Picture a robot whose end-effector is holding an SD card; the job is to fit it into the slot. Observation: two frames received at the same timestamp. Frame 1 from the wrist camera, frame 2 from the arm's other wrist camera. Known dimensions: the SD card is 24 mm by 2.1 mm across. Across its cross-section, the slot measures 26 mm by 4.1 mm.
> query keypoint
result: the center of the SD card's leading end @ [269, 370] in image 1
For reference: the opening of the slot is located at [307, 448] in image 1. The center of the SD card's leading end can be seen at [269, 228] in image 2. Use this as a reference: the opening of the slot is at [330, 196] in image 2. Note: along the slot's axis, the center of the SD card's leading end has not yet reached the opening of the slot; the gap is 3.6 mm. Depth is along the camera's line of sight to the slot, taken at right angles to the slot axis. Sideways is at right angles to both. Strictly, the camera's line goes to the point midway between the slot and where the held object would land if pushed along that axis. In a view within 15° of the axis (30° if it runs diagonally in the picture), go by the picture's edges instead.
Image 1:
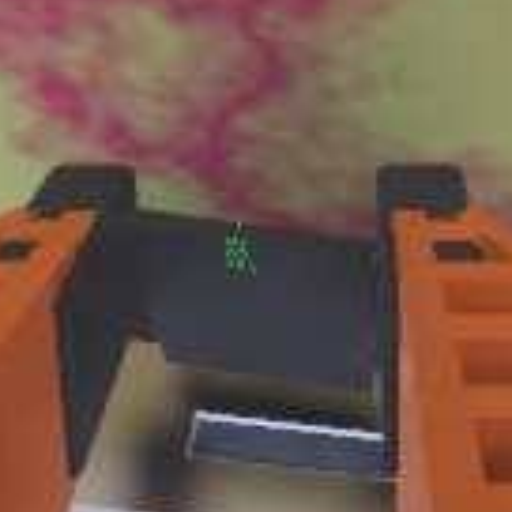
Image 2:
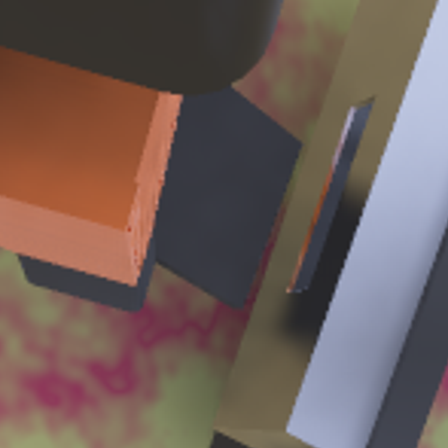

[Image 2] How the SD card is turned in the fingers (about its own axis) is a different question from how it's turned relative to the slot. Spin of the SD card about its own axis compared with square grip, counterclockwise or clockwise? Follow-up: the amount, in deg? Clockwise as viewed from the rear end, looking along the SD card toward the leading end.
Clockwise, 9 deg
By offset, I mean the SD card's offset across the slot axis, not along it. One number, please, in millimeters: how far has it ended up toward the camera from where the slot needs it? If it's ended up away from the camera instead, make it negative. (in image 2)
-3.8 mm
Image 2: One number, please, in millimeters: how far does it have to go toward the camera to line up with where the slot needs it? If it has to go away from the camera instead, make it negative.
+3.8 mm
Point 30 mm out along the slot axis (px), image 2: [155, 63]
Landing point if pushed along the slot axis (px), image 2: [287, 241]
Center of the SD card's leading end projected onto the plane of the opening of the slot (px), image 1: [271, 382]
